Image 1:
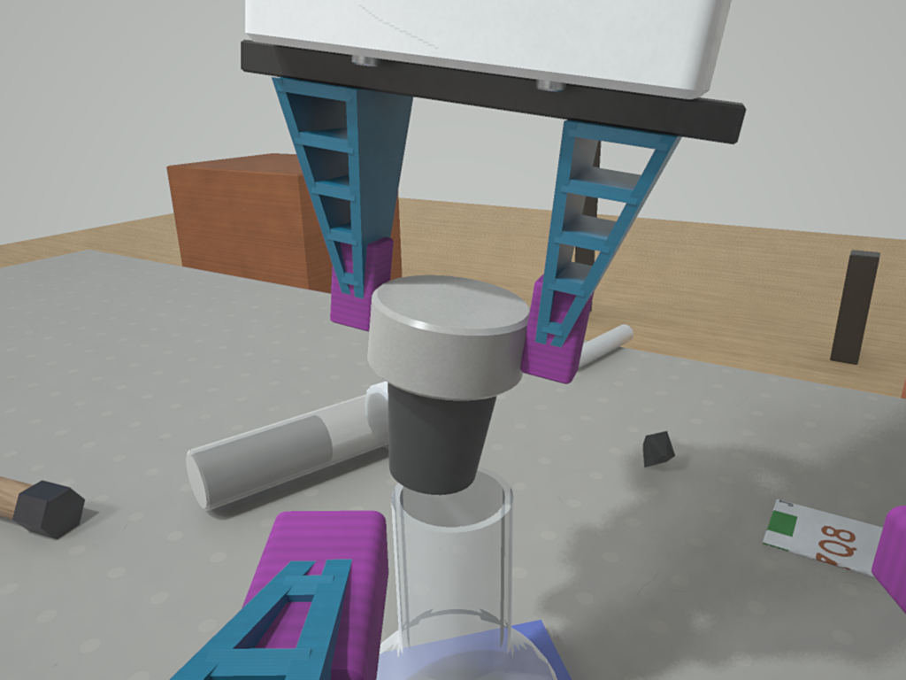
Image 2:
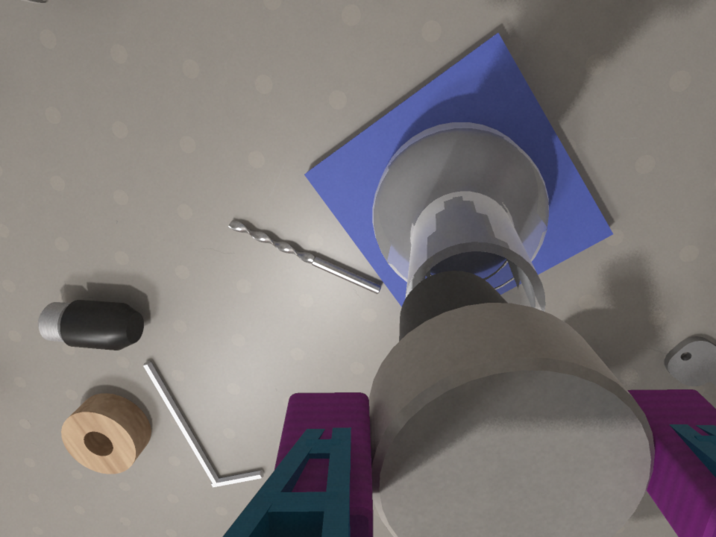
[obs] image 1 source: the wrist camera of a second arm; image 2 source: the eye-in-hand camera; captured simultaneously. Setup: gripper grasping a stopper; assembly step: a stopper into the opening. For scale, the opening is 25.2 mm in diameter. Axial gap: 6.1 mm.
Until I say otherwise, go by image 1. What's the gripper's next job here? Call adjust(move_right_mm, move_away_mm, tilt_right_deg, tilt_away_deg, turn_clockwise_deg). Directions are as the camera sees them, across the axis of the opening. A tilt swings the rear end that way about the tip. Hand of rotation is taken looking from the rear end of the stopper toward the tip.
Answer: adjust(4.5, -2.1, -8, 3, 0)
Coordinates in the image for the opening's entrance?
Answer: [452, 495]
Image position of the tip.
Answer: [432, 468]
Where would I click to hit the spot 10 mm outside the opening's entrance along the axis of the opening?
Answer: [451, 458]
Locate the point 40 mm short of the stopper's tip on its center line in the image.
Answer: [451, 312]
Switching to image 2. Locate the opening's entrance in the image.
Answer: [473, 306]
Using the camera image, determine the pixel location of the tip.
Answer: [451, 318]
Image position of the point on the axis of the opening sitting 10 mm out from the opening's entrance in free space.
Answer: [477, 330]
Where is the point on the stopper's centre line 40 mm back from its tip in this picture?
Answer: [506, 465]
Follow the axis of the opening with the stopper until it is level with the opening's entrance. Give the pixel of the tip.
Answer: [450, 304]
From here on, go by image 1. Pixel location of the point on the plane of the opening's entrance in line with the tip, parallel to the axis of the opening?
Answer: [433, 490]
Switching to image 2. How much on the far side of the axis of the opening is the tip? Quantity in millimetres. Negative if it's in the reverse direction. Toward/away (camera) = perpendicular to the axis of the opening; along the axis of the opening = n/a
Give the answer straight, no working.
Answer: -1.1
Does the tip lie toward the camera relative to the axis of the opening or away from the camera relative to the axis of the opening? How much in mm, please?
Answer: Toward, 1.1 mm
